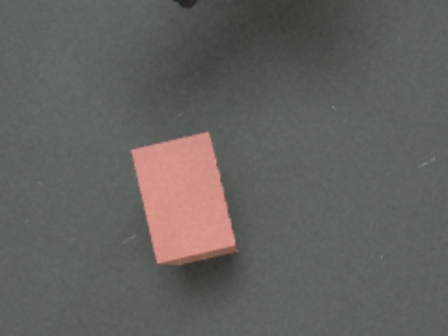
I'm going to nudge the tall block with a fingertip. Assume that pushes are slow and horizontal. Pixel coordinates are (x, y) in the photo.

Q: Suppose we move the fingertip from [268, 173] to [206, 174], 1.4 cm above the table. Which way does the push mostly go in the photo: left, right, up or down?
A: left

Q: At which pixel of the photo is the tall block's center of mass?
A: [191, 207]

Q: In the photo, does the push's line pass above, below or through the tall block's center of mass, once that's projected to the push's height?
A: Above it

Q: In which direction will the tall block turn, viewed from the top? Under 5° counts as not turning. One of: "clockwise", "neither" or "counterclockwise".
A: counterclockwise
